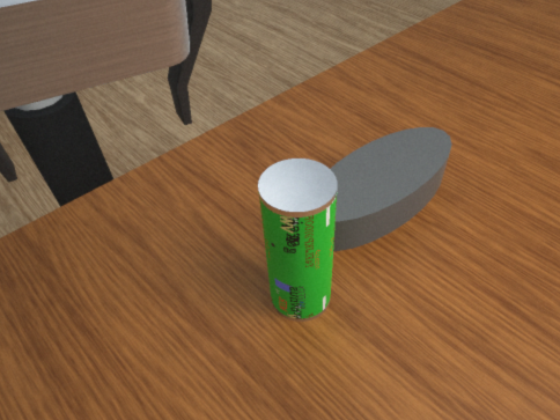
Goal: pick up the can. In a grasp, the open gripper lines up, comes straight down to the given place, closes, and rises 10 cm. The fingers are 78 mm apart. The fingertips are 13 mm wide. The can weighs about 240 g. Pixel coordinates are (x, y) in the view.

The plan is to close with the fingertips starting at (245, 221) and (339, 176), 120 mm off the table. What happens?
It's held firmly, and lifts cleanly.
